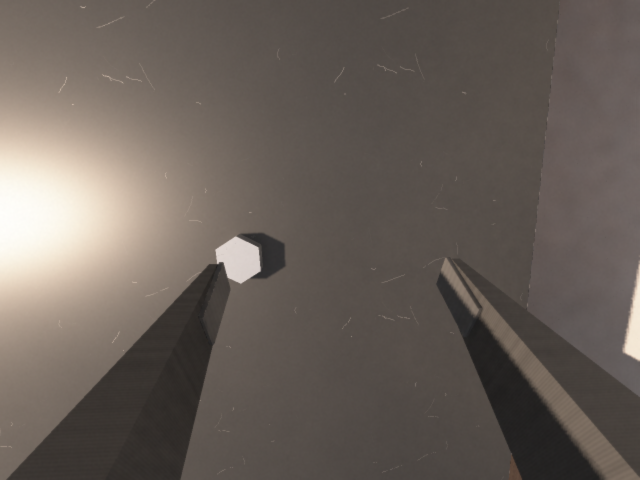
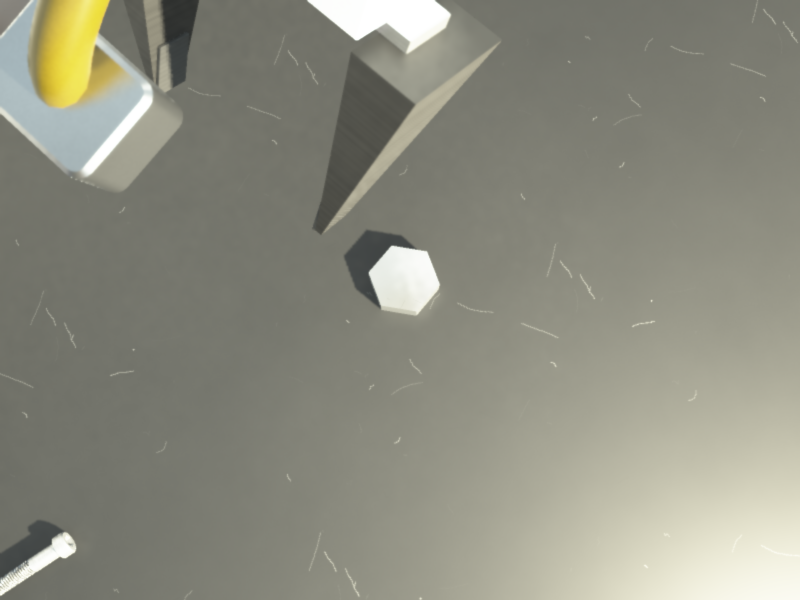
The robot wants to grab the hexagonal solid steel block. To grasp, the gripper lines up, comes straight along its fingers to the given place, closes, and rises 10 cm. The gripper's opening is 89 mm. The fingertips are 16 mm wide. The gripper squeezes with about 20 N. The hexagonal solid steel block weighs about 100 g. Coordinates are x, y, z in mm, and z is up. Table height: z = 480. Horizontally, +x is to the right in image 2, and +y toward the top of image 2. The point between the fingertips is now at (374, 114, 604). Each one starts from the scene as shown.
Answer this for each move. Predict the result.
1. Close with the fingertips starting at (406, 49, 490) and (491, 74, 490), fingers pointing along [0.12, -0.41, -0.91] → It slips out as the fingers close.
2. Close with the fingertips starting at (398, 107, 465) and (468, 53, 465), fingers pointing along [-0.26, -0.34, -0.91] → A finger hits the table on the way in.
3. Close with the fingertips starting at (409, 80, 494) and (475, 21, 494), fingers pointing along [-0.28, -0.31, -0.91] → A finger catches its edge, and pushes it aside.
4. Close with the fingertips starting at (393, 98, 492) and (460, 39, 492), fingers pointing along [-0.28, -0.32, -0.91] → It slips out as the fingers close.
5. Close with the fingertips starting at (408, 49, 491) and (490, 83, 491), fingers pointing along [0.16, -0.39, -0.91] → It slips out as the fingers close.
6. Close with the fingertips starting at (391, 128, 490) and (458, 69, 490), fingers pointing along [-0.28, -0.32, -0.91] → It's held firmly, and lifts cleanly.
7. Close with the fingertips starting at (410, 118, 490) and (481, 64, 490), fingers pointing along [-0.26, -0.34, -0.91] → It's held firmly, and lifts cleanly.
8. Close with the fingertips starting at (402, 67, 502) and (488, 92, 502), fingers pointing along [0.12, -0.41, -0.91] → The fingers miss it, and close on air.
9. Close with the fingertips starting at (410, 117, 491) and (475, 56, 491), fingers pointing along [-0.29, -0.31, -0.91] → It's held firmly, and lifts cleanly.
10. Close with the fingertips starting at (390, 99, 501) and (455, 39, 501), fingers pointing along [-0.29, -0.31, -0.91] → The fingers miss it, and close on air.
